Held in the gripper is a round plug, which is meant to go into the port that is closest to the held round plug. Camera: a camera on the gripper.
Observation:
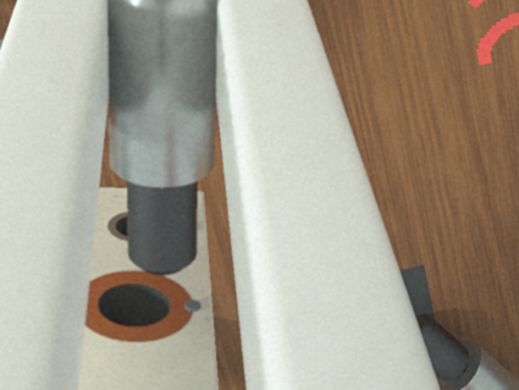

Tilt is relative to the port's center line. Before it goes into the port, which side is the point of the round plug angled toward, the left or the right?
It's angled toward the right.

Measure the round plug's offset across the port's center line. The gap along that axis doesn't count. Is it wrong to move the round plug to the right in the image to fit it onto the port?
Yes
